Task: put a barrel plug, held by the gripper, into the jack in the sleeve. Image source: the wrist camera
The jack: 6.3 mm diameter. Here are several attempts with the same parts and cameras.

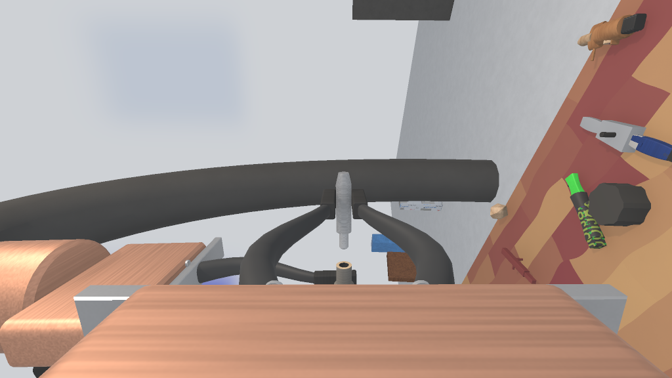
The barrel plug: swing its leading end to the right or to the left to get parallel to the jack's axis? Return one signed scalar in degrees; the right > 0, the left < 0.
0.0
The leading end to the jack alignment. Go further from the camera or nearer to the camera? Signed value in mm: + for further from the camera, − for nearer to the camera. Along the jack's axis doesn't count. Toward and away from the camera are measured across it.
0
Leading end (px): (343, 247)
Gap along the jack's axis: 12 mm

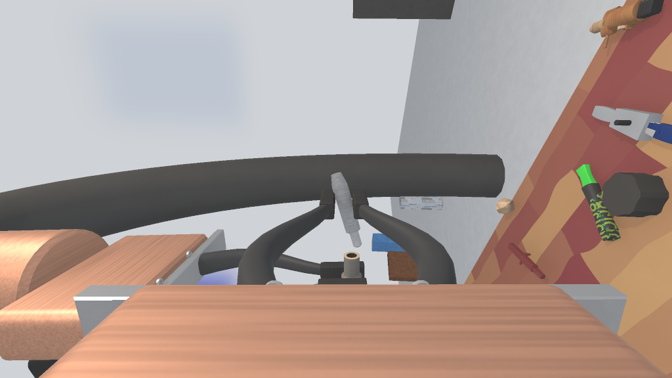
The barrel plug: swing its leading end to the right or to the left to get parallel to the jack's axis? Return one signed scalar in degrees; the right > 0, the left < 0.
-15.9
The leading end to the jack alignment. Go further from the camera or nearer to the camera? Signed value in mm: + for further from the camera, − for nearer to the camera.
-6
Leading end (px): (357, 245)
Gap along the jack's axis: 3 mm

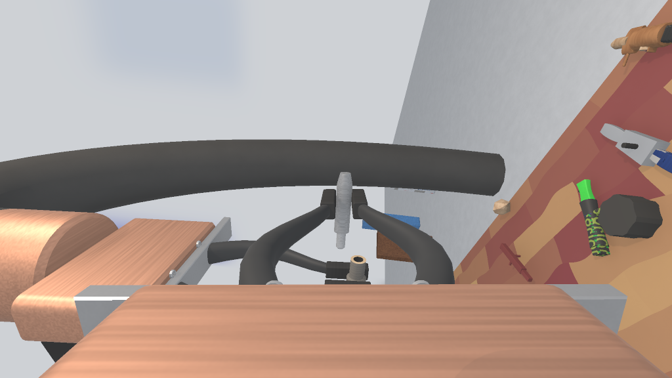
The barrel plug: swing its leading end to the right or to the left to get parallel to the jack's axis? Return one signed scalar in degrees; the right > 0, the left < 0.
-1.1
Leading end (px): (340, 247)
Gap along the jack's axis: 7 mm

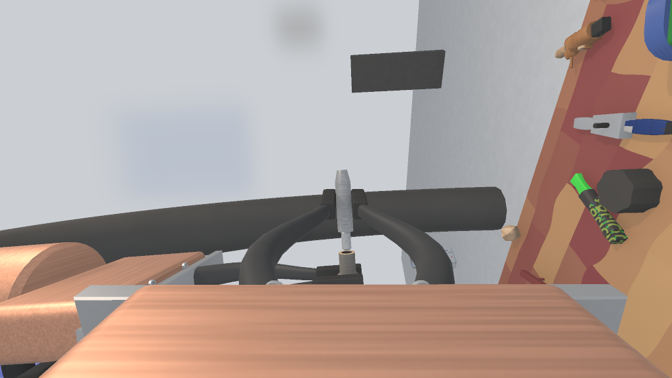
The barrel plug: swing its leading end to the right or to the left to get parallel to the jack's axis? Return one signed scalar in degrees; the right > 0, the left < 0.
0.0
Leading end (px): (346, 249)
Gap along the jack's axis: 2 mm

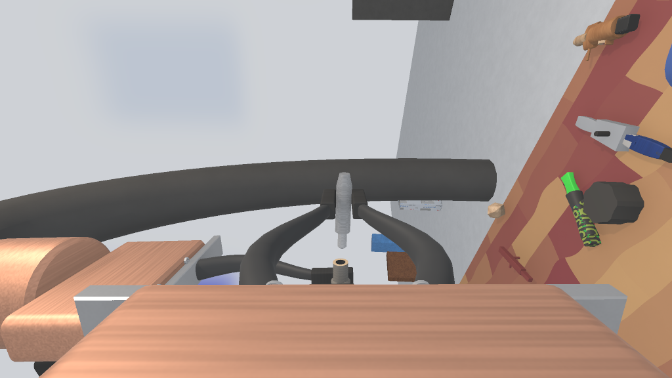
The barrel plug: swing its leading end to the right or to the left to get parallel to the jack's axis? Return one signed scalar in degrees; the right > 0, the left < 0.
+2.1
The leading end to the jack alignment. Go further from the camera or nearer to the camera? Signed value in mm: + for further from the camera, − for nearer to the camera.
+1
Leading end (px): (342, 247)
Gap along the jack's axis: 11 mm

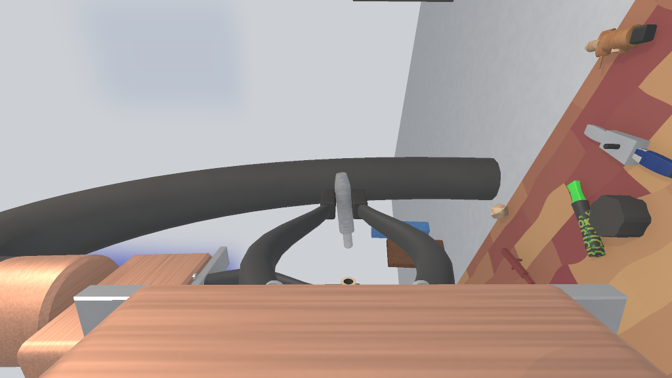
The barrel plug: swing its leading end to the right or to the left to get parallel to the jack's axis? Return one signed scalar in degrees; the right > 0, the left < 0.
-5.2
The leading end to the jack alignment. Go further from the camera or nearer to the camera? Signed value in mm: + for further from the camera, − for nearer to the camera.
-2
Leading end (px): (348, 246)
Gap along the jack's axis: 24 mm

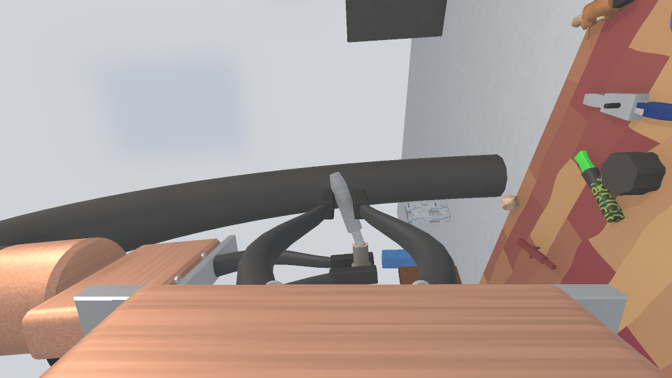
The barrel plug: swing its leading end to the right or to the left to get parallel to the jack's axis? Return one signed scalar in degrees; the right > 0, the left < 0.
-15.5
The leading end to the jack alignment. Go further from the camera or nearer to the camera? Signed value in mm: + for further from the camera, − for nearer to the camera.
+4
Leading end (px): (360, 245)
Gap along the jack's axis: 1 mm
